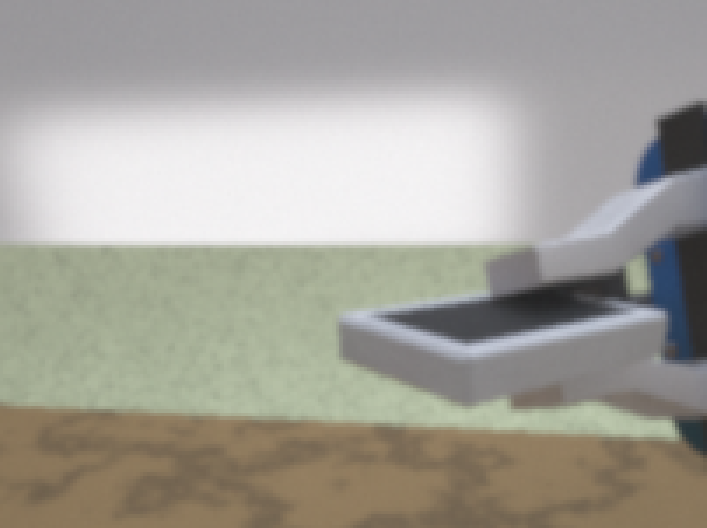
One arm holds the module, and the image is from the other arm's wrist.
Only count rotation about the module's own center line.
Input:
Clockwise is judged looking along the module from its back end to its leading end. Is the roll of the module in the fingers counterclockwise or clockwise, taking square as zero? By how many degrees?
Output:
Counterclockwise, 19°
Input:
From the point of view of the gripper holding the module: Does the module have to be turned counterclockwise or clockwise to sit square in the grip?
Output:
Clockwise
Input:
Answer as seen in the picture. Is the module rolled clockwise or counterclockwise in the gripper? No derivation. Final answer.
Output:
Clockwise
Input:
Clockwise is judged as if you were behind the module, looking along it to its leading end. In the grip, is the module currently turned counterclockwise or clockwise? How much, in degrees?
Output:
Counterclockwise, 19°
